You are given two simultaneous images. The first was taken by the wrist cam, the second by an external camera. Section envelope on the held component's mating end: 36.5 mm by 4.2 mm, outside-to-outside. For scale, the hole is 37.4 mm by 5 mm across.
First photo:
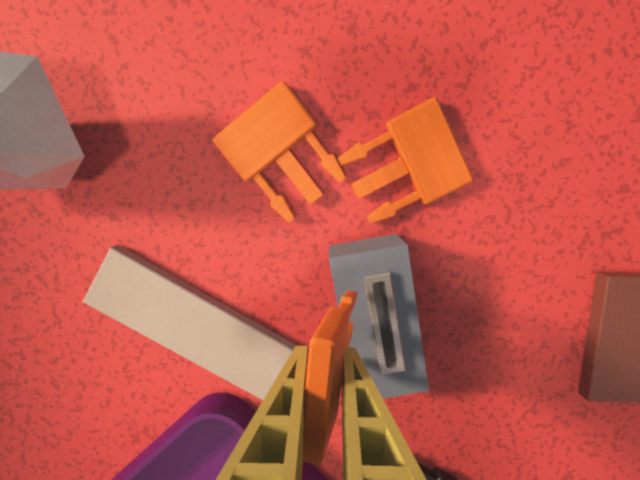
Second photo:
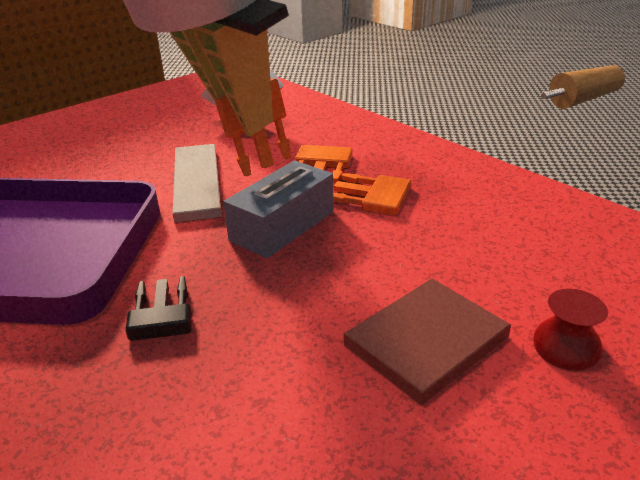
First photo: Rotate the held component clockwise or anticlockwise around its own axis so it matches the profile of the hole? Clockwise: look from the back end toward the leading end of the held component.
Anticlockwise

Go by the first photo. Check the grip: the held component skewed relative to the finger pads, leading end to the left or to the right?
Right

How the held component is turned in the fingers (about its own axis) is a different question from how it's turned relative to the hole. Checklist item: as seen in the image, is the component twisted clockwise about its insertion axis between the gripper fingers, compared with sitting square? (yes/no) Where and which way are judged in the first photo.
Yes

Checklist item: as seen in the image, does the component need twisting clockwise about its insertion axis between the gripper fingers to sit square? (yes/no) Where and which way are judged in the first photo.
No

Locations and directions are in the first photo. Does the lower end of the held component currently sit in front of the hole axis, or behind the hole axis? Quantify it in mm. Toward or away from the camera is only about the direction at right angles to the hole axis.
3.8 mm in front

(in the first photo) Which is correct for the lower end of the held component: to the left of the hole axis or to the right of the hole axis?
Left

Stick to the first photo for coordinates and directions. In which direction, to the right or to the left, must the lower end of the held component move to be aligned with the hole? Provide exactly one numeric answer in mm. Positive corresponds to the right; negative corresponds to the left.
15.0

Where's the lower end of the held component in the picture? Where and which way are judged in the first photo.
(347, 329)

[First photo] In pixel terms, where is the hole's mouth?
(385, 325)

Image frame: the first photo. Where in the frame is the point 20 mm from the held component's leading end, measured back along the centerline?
(337, 354)

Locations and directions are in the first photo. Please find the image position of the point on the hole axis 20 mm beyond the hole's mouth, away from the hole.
(393, 347)

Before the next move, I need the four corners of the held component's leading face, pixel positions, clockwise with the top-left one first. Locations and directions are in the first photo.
(347, 289), (357, 291), (348, 367), (338, 364)

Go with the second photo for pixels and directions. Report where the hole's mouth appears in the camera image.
(283, 181)

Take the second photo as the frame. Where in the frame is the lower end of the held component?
(267, 166)

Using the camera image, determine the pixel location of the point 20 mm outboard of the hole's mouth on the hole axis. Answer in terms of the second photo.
(281, 150)

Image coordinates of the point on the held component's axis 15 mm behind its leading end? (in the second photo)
(261, 143)

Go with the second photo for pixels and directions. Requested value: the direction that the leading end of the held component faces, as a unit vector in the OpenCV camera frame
[0.22, 0.88, 0.43]

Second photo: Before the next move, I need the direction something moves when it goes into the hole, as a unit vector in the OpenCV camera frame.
[0.02, 0.83, 0.56]

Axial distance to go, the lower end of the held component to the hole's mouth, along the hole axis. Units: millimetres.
4.3 mm

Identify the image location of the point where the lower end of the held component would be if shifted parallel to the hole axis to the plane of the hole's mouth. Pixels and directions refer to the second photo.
(268, 172)

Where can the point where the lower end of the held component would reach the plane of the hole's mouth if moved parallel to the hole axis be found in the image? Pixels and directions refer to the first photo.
(347, 325)
